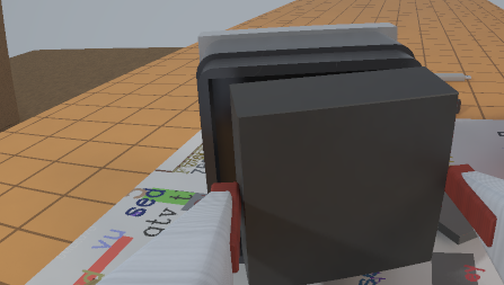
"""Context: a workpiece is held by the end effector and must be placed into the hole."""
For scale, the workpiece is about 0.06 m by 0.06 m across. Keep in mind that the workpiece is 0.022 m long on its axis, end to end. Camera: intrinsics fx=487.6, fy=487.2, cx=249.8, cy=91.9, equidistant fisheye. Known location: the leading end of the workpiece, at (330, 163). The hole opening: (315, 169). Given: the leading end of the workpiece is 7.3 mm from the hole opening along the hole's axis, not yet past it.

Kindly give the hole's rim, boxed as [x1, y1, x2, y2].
[207, 67, 414, 256]
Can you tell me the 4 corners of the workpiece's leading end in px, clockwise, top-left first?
(229, 84), (424, 66), (406, 222), (241, 248)
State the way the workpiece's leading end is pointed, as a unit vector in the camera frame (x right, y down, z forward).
[-0.13, -0.37, 0.92]
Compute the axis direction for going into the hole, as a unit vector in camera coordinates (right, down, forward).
[0.00, -0.27, 0.96]
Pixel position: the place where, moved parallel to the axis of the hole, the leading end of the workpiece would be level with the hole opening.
(326, 154)
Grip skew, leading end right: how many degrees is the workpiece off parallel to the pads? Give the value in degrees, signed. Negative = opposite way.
-6.9
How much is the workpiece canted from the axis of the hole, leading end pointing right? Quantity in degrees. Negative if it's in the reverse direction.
-4.7
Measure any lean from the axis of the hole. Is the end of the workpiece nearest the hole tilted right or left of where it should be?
left
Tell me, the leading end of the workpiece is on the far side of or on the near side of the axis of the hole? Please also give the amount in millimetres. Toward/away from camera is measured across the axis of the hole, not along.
Near side, 4.0 mm
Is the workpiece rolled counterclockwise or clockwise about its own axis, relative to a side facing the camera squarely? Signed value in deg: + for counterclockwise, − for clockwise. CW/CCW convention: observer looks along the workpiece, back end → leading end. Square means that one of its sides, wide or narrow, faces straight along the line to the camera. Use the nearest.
-25.4
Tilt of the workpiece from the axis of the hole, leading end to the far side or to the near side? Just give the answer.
Near side
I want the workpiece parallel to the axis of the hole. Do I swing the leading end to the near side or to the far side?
Far side
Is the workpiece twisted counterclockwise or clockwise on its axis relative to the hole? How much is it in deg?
0.0°
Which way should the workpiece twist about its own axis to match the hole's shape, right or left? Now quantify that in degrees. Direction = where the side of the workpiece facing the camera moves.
0.0°
